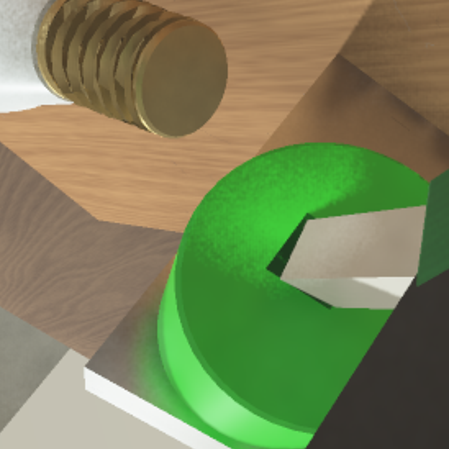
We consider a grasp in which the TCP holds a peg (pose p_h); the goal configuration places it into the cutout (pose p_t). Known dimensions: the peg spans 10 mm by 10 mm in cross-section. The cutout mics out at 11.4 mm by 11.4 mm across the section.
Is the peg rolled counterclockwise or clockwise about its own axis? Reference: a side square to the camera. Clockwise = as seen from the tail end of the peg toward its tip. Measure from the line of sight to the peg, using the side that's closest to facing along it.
clockwise

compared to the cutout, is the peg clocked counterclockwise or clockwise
counterclockwise

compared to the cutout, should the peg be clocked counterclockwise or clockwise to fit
clockwise

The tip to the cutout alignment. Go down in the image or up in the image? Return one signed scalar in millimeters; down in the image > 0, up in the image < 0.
-1.6

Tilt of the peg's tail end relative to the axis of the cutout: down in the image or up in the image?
down

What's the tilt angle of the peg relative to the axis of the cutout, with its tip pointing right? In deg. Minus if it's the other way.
-16

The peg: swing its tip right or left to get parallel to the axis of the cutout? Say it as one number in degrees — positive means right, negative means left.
+16

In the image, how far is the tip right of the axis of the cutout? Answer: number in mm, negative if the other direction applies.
-0.2

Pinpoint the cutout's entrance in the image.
(318, 260)

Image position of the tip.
(322, 264)

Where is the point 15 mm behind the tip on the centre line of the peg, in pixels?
(372, 262)

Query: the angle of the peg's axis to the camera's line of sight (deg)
27

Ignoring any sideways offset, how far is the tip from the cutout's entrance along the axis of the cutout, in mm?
4.1 mm

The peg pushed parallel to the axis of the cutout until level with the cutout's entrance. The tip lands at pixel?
(316, 270)

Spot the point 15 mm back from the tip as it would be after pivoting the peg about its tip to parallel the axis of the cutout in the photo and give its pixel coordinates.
(346, 239)

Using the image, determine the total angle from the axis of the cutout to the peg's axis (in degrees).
19
